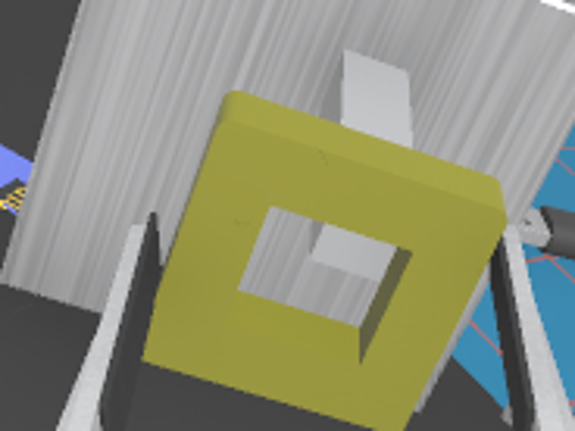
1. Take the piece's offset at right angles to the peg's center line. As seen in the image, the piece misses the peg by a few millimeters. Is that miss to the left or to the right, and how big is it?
To the left, 6 mm
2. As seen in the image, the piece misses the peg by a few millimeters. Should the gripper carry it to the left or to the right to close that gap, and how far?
To the right, 6 mm
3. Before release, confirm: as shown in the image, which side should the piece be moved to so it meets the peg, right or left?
Right
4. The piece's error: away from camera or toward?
Away from the camera.
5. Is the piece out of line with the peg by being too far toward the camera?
No
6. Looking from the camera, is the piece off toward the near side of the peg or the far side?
Far side
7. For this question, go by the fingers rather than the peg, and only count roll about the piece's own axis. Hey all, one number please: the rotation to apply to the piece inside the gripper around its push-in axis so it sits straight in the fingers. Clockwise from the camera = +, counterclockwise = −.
-21°
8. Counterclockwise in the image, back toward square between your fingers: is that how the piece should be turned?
Yes
